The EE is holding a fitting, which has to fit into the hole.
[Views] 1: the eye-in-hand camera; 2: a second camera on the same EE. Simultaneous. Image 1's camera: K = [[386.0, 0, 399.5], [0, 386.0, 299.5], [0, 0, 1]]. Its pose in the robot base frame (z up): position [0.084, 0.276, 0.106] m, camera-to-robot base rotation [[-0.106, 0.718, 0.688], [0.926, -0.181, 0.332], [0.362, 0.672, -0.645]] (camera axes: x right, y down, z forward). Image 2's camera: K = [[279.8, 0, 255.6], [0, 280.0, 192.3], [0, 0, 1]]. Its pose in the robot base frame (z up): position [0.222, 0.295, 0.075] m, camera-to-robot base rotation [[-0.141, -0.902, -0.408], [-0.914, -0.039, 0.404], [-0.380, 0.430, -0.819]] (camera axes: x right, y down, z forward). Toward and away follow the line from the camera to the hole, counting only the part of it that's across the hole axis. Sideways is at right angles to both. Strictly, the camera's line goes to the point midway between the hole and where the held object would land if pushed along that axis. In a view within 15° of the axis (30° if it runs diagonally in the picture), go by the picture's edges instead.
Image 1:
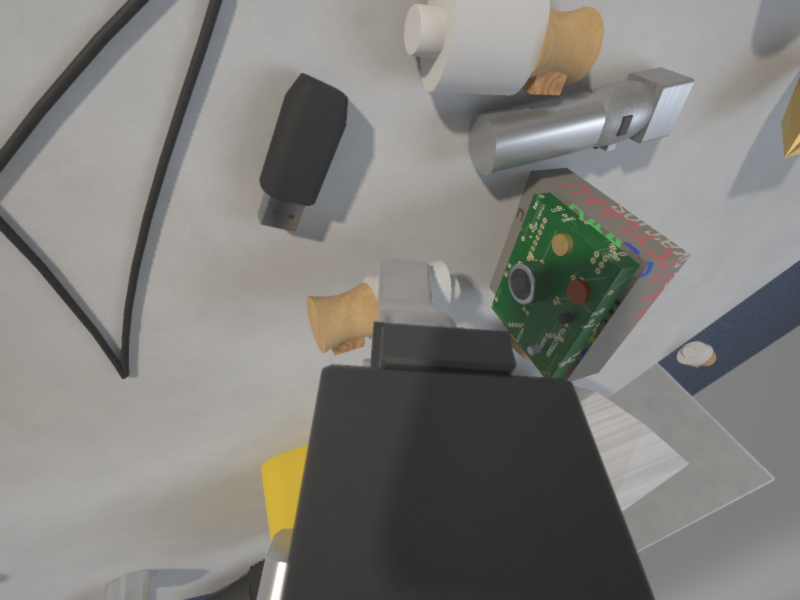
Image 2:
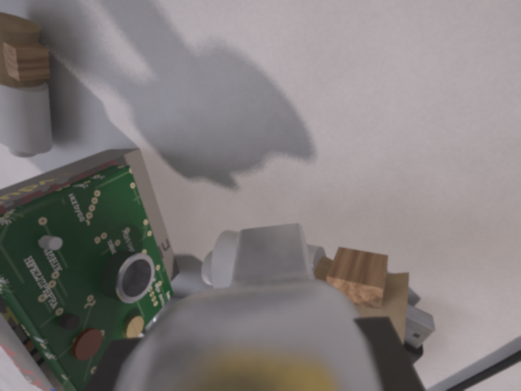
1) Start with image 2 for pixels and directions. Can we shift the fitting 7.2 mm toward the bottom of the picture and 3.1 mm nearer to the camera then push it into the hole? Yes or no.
No. Tilt the fitting's tail end 4° toward the top of the picture and 4° further from the camera, pivoting on its tip. Then make that move, and guide it straight in.
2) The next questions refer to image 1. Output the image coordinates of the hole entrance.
(520, 284)
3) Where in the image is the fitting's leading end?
(452, 287)
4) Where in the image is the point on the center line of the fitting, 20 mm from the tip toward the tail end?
(401, 301)
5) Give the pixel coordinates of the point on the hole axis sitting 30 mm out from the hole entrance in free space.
(444, 299)
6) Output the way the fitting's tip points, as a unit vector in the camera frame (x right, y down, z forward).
[0.89, -0.24, 0.39]
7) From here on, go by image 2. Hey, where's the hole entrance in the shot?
(137, 277)
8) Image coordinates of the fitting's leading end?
(212, 266)
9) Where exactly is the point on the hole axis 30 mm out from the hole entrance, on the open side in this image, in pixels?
(223, 296)
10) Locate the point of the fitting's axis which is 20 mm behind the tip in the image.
(274, 282)
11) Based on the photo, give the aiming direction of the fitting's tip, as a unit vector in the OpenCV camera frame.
[-0.87, -0.08, 0.48]
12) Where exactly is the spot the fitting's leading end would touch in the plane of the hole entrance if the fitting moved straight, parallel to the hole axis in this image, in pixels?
(151, 255)
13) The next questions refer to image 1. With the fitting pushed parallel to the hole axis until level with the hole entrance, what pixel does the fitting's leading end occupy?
(506, 276)
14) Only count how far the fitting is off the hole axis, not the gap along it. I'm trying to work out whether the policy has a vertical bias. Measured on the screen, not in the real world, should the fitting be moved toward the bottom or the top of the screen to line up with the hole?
Bottom
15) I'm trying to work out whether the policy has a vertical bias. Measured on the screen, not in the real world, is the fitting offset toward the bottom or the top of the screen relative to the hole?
Top
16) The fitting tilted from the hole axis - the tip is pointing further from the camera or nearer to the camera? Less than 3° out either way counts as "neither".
further
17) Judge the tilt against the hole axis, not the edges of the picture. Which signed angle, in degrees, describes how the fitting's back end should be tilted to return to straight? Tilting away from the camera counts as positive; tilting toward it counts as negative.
+4°
